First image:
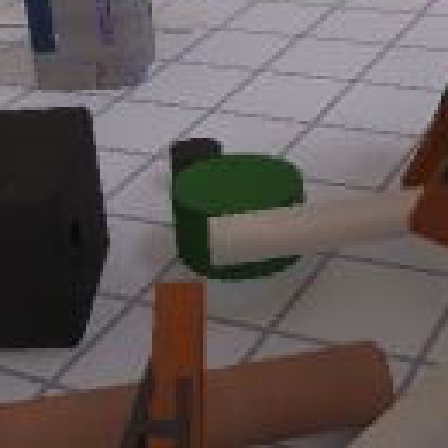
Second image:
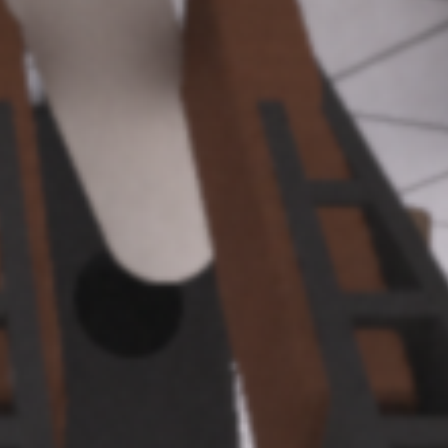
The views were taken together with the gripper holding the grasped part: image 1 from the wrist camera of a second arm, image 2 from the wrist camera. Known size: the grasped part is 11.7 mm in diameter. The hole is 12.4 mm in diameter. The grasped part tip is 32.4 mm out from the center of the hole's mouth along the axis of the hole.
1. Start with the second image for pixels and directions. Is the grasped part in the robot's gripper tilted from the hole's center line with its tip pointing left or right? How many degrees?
Right, 13°

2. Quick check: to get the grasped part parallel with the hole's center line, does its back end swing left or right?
Right

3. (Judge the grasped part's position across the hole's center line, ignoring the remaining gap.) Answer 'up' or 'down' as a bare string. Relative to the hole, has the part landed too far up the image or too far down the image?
up

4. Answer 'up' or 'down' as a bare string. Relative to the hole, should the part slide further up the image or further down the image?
down

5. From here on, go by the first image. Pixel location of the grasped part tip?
(210, 242)

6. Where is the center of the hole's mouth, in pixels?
(75, 246)

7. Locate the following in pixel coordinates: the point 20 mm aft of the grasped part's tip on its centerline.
(293, 230)

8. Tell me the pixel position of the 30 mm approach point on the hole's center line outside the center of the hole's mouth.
(200, 241)

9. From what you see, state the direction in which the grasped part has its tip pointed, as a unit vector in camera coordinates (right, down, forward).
[-0.98, 0.13, -0.12]

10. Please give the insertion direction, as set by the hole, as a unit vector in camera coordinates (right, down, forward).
[-0.99, 0.06, 0.09]

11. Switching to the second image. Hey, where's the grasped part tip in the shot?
(162, 221)

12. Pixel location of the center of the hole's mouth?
(128, 301)

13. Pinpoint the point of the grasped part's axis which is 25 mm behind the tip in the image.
(139, 148)

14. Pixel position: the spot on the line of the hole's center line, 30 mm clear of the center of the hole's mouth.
(165, 234)

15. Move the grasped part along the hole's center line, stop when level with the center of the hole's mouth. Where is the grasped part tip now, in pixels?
(122, 294)

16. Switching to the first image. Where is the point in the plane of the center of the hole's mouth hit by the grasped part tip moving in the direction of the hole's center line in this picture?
(76, 248)

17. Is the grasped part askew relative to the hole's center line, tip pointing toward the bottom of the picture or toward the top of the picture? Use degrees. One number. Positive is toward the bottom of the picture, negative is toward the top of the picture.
6

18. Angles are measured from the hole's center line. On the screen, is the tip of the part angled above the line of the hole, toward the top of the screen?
No

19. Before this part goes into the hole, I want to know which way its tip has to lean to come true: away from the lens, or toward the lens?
Away from the lens

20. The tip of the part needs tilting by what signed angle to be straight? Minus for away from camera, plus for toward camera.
-11°

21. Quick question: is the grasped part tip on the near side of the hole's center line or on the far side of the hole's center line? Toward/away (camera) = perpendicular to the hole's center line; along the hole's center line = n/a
Far side

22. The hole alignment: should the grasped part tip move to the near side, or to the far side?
Near side
